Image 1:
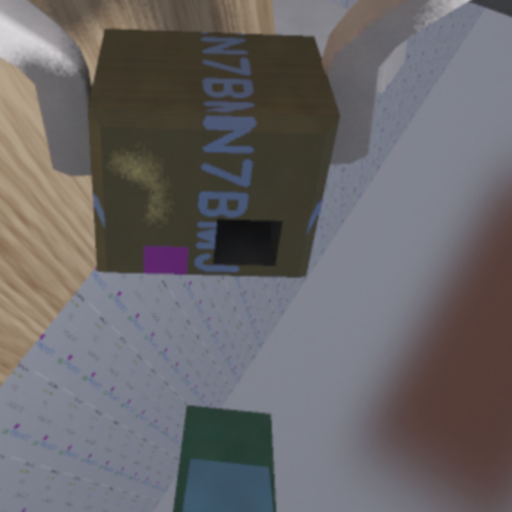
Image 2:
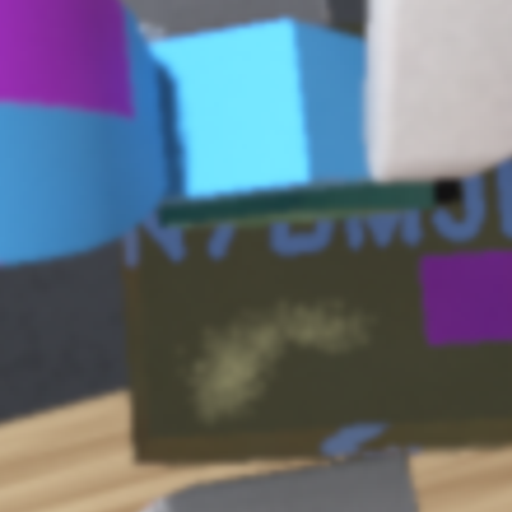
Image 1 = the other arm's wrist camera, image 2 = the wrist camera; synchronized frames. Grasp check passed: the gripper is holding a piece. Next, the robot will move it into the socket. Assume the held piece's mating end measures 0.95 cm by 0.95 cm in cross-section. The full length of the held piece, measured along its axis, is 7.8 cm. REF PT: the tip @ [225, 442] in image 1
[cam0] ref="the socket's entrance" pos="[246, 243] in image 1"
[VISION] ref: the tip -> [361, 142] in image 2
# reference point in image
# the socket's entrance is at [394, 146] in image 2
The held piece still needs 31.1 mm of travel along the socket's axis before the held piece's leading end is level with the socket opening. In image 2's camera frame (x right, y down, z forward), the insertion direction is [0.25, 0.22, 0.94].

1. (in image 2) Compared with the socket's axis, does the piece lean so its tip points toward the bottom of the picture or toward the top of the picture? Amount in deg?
Up, 6.7°

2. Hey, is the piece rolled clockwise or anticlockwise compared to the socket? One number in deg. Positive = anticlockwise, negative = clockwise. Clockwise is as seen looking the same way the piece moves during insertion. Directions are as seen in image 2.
0.0

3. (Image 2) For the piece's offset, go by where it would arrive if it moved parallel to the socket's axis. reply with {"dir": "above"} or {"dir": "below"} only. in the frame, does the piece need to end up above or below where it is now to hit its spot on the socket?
{"dir": "above"}

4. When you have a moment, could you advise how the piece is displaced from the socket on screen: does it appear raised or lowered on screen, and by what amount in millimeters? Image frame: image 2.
Lowered, 5 mm

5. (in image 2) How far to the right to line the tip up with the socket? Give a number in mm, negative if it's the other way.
-1
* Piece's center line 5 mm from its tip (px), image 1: [224, 476]
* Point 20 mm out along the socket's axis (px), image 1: [258, 357]
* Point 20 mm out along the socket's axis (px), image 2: [368, 101]
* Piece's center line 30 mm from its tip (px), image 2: [112, 132]
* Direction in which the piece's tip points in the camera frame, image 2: [0.56, 0.07, 0.82]
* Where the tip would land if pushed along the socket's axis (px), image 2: [402, 204]
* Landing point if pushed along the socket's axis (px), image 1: [216, 243]
